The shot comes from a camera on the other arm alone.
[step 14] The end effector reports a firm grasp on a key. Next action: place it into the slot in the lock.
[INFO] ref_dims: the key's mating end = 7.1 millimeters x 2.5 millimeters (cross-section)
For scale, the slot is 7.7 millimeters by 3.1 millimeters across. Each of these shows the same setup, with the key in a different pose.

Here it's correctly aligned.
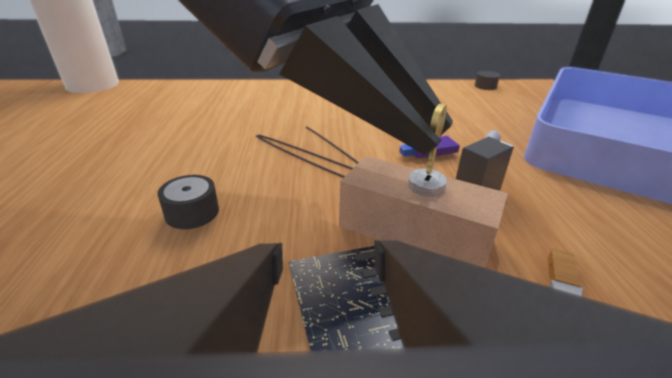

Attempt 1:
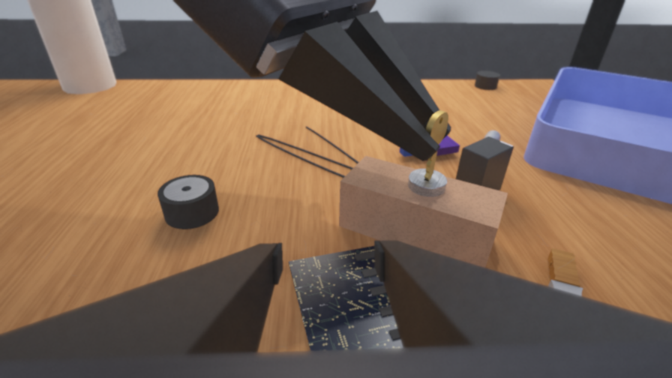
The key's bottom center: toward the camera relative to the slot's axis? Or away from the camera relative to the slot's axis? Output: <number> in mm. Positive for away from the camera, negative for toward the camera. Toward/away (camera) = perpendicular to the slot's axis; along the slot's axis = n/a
-1.8
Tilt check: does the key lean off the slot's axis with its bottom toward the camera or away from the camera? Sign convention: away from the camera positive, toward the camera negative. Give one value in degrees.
1
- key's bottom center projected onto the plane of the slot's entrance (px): (427, 179)

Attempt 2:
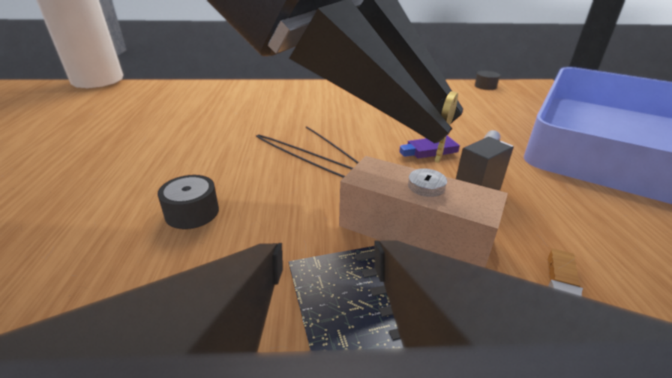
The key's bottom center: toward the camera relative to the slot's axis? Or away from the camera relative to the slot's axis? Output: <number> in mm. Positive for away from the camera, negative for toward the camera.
3.3
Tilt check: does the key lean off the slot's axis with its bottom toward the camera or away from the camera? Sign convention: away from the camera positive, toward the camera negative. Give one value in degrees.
2
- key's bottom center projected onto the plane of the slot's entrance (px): (434, 176)

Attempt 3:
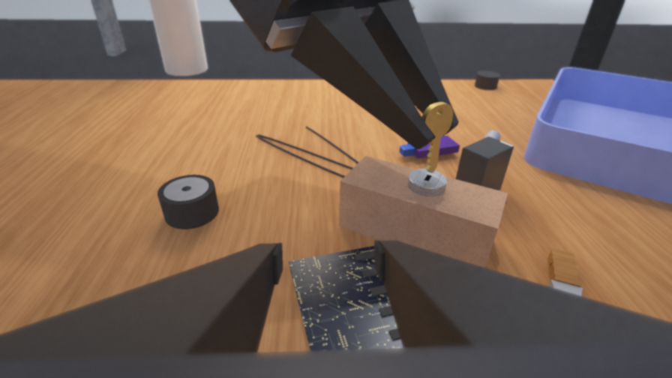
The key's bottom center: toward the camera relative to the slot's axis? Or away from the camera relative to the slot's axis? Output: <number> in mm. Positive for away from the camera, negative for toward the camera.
1.1
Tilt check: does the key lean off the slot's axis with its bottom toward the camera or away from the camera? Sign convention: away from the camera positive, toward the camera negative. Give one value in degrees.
-1
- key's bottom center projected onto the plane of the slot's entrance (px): (429, 177)

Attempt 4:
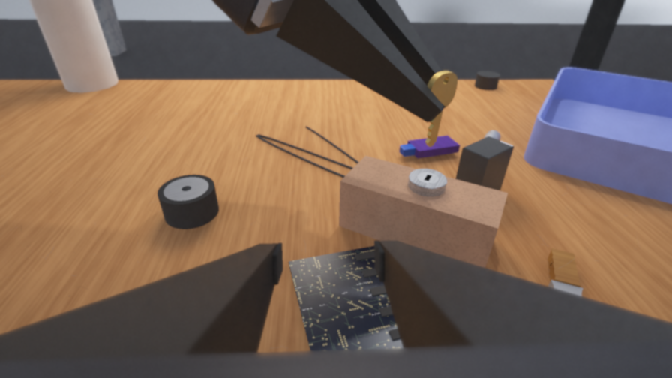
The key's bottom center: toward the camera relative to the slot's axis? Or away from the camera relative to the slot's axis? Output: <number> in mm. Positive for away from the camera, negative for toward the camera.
0.5
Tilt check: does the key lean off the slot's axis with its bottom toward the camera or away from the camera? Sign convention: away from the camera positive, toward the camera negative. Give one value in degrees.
-1
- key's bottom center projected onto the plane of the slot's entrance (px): (424, 176)

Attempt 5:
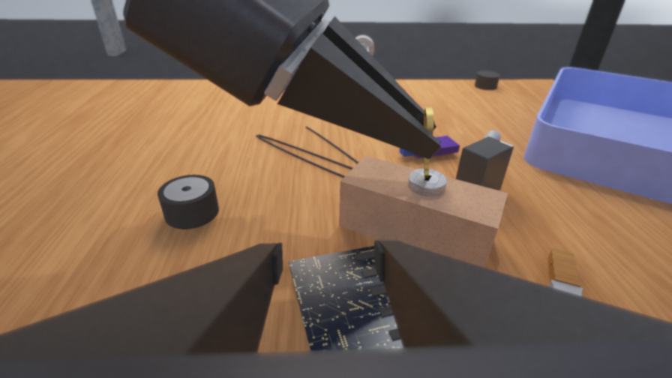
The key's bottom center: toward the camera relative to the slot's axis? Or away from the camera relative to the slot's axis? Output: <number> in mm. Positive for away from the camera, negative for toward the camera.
0.4
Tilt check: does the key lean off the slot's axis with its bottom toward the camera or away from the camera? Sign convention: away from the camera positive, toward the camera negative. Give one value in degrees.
-1
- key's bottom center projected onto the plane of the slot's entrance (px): (426, 177)
